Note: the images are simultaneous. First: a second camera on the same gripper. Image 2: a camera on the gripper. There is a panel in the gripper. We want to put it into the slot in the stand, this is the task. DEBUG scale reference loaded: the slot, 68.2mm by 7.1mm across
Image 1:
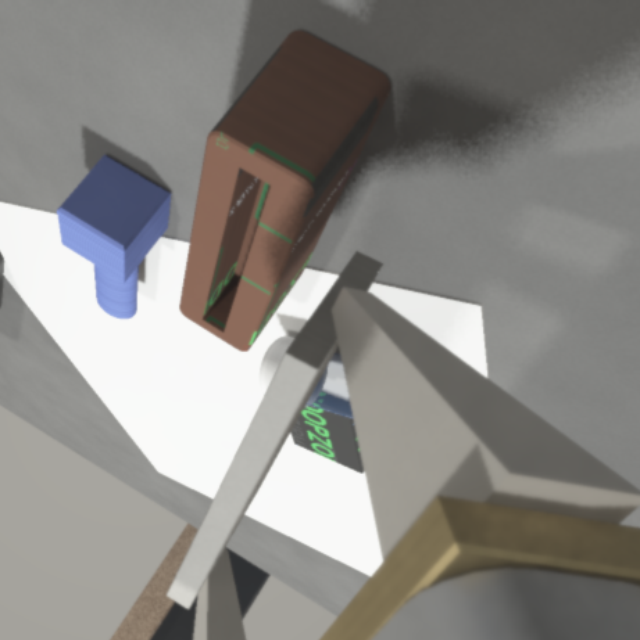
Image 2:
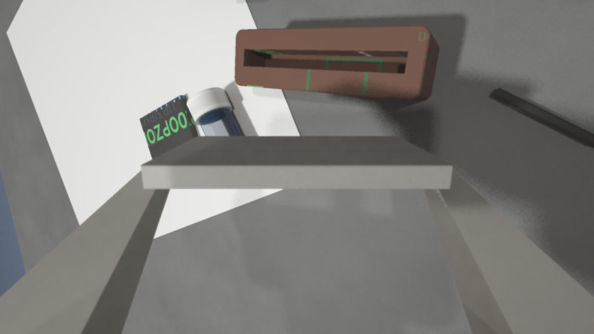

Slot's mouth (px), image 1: (230, 265)
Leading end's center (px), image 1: (300, 387)
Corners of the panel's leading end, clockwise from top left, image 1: (356, 250), (383, 263), (258, 491), (238, 480)
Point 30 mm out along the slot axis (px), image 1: (158, 362)
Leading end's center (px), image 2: (297, 143)
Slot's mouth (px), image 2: (314, 59)
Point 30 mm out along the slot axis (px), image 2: (269, 47)
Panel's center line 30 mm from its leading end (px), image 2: (297, 166)
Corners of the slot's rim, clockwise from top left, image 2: (244, 48), (408, 51), (404, 73), (243, 66)
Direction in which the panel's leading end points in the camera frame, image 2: [0.00, -0.26, 0.97]
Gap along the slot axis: 19.9 mm
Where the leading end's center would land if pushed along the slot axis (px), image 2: (322, 138)
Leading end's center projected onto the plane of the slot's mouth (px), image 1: (346, 318)

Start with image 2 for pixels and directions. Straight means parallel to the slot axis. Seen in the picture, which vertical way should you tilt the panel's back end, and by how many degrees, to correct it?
Up, 2°

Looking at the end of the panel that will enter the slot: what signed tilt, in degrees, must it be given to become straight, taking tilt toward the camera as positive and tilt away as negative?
30°

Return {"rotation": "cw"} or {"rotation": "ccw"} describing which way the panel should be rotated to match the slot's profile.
{"rotation": "cw"}

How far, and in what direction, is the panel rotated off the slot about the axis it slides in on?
4 degrees counterclockwise

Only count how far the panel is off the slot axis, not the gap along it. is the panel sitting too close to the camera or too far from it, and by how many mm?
too close to the camera, 4.8 mm
